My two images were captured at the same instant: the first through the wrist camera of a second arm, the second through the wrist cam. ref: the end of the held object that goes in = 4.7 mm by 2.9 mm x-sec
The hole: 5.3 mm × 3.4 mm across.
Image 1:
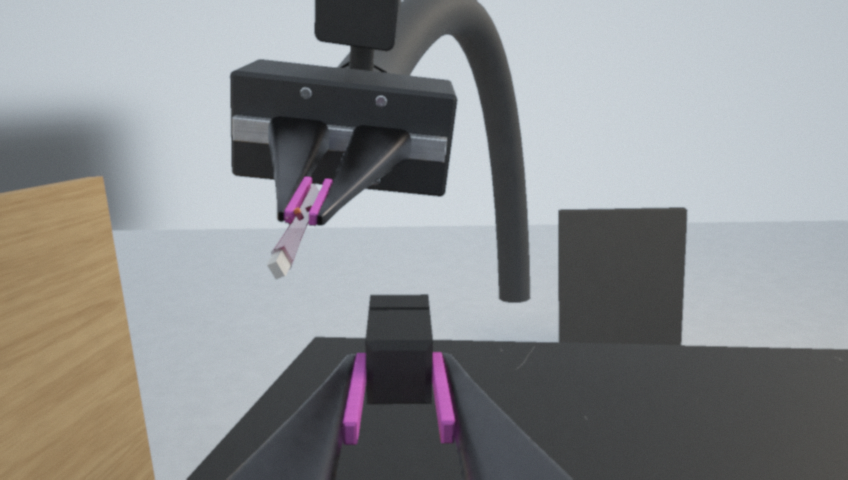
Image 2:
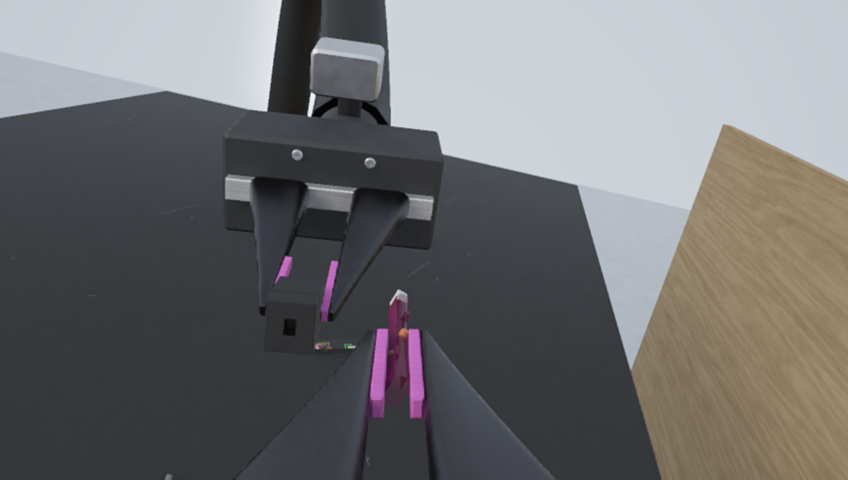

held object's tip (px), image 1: (276, 270)
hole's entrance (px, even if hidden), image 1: (399, 322)
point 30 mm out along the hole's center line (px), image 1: (399, 273)
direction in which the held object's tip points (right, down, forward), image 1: [0.01, 0.39, -0.92]
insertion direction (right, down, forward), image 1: [0.04, 0.35, -0.94]
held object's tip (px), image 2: (398, 298)
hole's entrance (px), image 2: (289, 327)
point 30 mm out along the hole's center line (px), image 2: (269, 375)
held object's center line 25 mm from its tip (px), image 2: (398, 328)
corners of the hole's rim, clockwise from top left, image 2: (284, 319), (296, 320), (294, 336), (283, 335)
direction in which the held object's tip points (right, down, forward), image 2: [-0.03, -0.19, 0.98]
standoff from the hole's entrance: 3 mm
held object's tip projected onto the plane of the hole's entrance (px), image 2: (398, 295)
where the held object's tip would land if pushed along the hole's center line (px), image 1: (273, 275)
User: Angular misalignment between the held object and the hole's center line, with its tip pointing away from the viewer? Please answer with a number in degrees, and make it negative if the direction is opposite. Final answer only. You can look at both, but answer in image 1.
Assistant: 3
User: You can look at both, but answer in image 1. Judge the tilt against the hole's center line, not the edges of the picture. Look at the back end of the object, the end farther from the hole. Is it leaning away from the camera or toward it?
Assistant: Toward it
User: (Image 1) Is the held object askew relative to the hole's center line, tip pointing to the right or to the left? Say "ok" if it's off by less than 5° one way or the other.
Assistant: ok
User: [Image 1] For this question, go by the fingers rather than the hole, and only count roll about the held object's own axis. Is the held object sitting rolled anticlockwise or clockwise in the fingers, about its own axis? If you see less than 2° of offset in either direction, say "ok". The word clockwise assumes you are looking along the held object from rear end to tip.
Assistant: clockwise
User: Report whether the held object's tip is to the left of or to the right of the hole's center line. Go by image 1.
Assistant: left
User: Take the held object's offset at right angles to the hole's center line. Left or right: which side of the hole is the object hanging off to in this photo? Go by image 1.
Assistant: left
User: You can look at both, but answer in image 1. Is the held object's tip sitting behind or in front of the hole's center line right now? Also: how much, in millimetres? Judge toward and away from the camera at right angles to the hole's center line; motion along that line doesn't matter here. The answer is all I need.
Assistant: 6 mm in front
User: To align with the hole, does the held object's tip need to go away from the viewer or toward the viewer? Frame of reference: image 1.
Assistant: away
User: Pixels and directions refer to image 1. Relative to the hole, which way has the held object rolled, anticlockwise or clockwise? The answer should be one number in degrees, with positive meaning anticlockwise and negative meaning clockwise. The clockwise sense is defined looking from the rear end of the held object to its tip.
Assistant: -25
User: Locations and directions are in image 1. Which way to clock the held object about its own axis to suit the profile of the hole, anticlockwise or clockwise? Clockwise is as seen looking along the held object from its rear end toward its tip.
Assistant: anticlockwise
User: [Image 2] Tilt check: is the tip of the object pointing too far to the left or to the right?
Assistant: right
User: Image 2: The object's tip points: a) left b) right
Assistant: b
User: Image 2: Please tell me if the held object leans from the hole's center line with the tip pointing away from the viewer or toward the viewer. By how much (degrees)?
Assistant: 2° away
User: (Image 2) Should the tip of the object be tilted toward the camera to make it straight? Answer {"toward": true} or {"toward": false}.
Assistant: {"toward": true}
